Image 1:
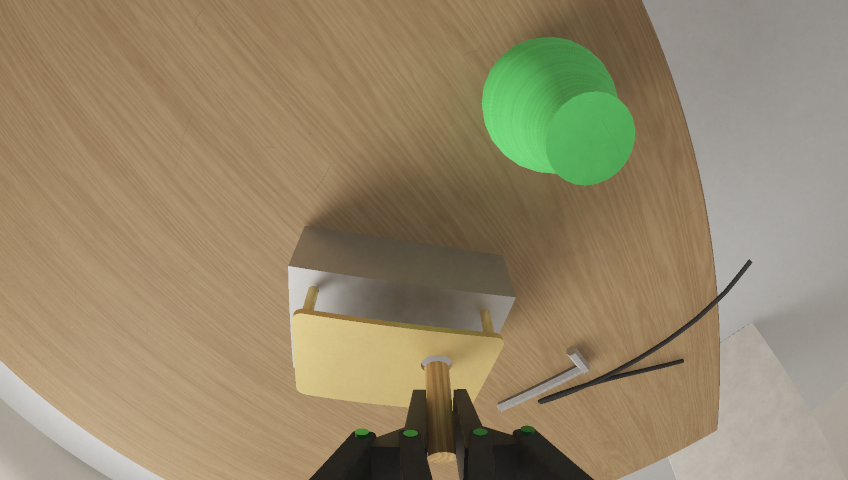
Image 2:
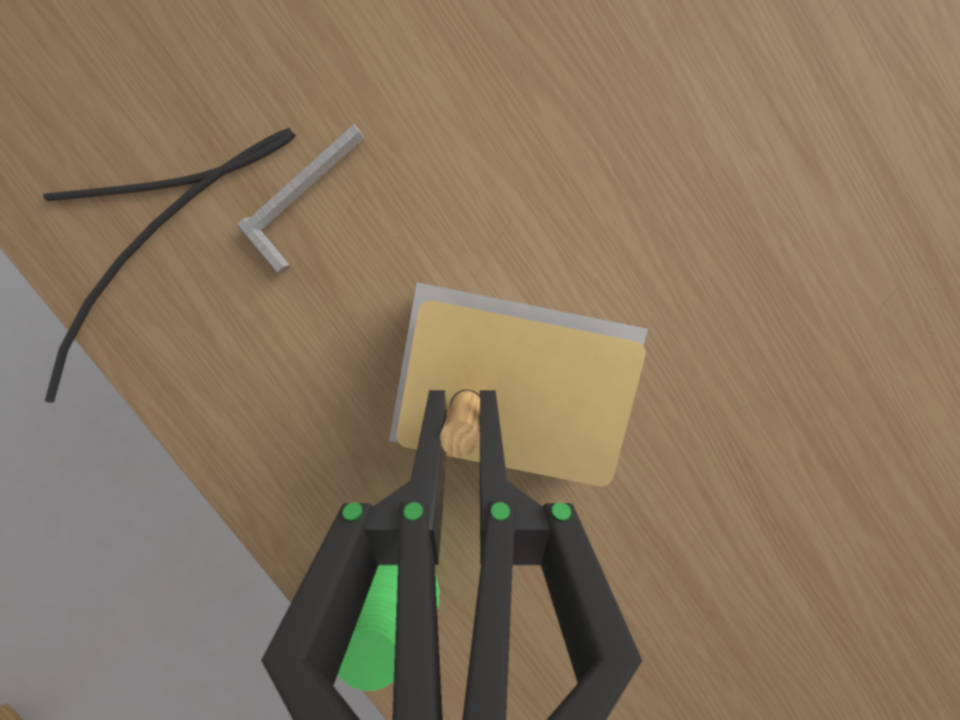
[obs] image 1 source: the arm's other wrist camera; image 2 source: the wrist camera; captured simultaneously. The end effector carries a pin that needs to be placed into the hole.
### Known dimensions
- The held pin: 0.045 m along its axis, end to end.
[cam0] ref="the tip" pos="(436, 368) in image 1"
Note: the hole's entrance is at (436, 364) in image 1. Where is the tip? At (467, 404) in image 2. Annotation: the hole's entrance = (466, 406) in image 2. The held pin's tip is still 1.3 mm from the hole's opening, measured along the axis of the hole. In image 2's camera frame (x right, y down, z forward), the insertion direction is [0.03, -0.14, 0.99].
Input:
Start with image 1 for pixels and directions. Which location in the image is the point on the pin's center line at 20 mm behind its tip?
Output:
(438, 405)
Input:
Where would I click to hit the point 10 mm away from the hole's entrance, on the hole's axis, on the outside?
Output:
(437, 382)
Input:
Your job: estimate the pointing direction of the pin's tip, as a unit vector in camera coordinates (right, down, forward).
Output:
[-0.03, -0.56, 0.83]
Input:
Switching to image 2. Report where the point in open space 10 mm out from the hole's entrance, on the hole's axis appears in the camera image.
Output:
(465, 412)
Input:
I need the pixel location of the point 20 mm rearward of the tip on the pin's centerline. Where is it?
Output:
(464, 417)
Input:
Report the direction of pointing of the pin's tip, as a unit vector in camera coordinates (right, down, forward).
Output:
[0.03, -0.14, 0.99]
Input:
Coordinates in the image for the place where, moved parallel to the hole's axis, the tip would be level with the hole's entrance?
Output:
(467, 404)
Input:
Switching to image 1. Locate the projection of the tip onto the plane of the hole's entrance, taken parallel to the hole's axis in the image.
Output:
(436, 366)
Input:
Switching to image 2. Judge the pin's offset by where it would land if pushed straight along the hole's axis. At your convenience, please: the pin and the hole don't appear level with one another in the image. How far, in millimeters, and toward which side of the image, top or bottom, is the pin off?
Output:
Toward the top, 1.2 mm
